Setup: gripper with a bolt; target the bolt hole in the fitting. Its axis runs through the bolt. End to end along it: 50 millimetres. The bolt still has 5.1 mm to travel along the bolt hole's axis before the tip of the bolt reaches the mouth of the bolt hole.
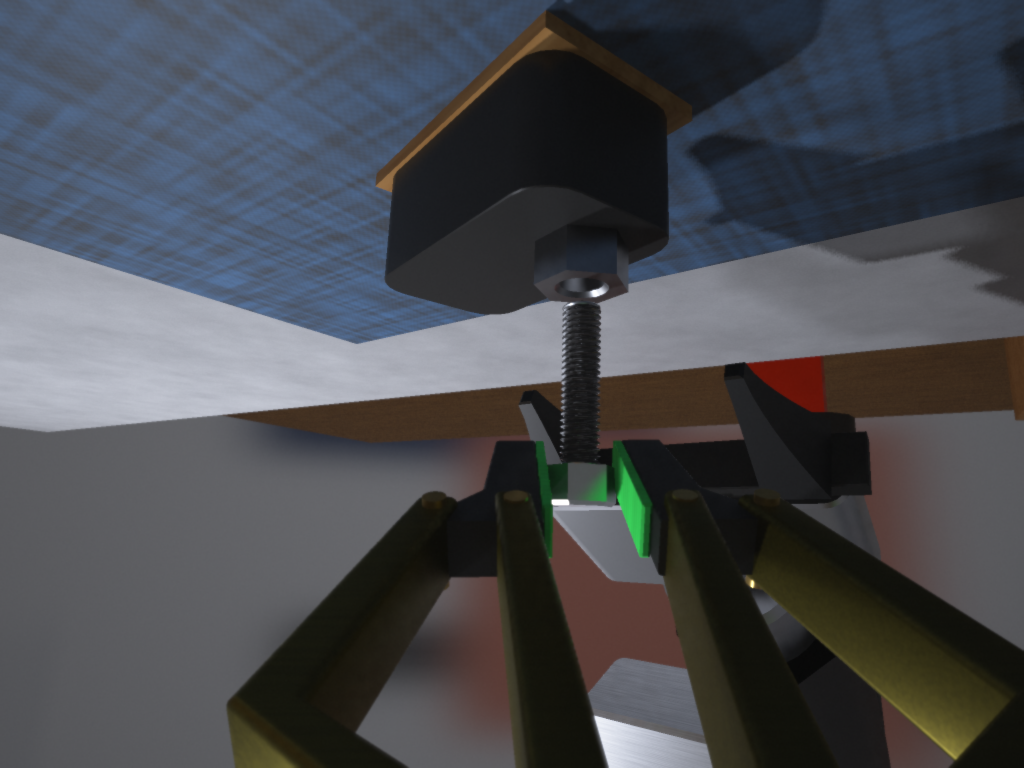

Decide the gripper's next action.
It's lined up and straight, so guide it straight in.

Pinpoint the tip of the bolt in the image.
(581, 306)

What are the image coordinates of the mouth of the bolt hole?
(581, 288)

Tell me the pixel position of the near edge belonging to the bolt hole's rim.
(581, 279)

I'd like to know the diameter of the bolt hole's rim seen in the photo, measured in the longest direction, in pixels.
44

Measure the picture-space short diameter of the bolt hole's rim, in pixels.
16

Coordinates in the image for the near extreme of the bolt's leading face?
(581, 300)

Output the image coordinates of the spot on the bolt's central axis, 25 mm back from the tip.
(580, 402)

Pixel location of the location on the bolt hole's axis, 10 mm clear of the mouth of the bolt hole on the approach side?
(581, 325)

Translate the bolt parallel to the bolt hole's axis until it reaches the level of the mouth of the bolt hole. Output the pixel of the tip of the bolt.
(582, 288)
